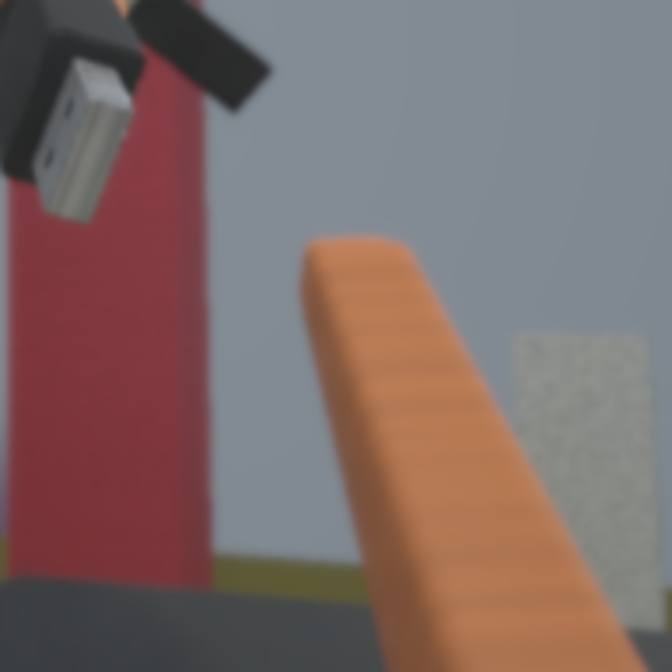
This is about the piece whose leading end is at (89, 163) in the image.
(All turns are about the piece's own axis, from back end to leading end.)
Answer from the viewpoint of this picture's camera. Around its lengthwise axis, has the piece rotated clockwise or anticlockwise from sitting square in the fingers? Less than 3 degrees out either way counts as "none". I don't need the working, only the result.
anticlockwise
